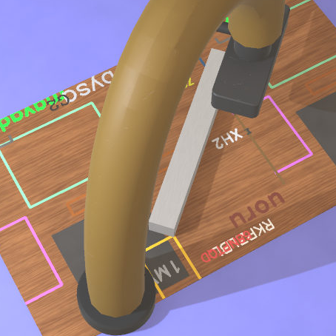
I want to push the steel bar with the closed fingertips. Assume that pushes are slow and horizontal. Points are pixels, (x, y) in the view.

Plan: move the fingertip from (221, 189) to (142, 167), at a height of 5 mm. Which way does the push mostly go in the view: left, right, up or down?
left

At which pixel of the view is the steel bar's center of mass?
(193, 138)

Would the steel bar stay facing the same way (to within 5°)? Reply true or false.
false
